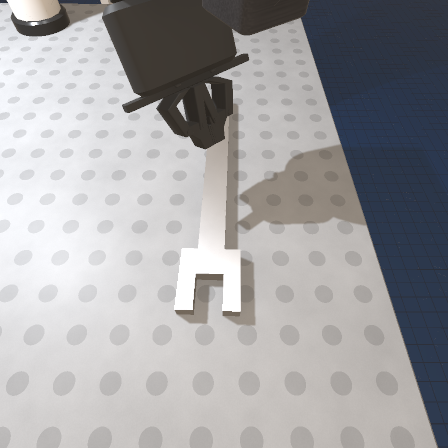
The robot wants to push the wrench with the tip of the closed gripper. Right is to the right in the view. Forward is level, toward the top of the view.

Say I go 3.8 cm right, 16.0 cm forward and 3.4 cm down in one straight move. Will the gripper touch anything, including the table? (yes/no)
no
